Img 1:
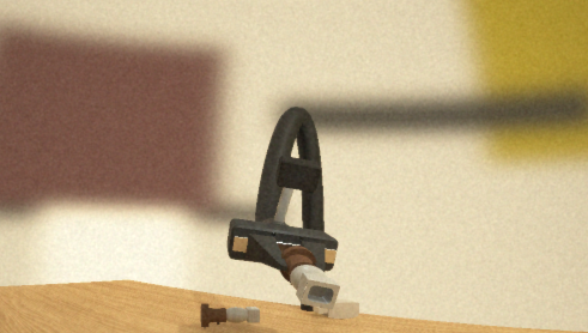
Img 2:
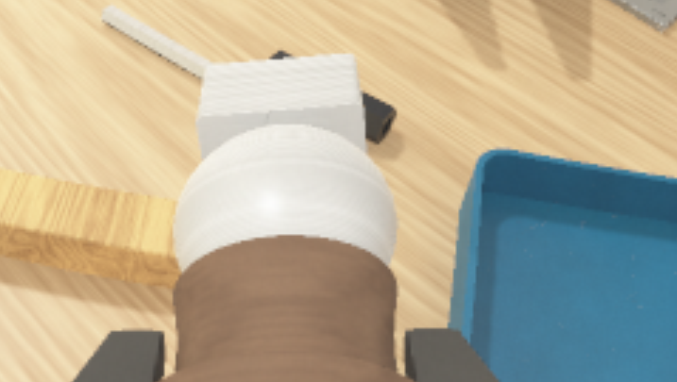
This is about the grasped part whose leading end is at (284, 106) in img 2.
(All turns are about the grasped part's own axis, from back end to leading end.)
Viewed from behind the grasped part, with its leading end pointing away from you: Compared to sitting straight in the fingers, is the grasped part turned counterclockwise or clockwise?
Counterclockwise
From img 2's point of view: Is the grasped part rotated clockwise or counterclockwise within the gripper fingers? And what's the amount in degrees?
Counterclockwise, 5.4 degrees
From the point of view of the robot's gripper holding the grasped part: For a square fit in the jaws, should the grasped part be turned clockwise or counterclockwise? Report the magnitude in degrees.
Clockwise, 5.4 degrees
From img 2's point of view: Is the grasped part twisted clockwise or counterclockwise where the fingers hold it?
Counterclockwise
